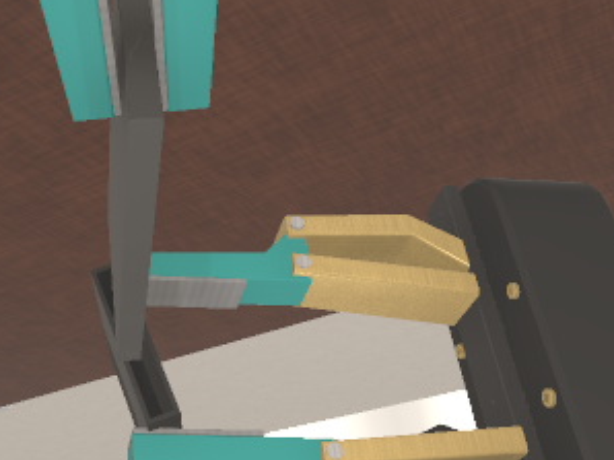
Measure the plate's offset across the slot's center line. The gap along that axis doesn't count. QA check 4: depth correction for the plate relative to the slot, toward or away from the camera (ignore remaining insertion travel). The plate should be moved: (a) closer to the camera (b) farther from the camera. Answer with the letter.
a
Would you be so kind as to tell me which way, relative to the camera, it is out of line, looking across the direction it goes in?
Away from the camera
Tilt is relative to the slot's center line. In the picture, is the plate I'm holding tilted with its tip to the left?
Yes
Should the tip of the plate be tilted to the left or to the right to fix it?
The tip should be tilted to the right.
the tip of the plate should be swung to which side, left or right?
right
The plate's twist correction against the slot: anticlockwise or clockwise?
The twist correction is anticlockwise.
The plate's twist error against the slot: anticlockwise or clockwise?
The twist error is clockwise.
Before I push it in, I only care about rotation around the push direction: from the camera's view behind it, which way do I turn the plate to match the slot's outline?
Counterclockwise
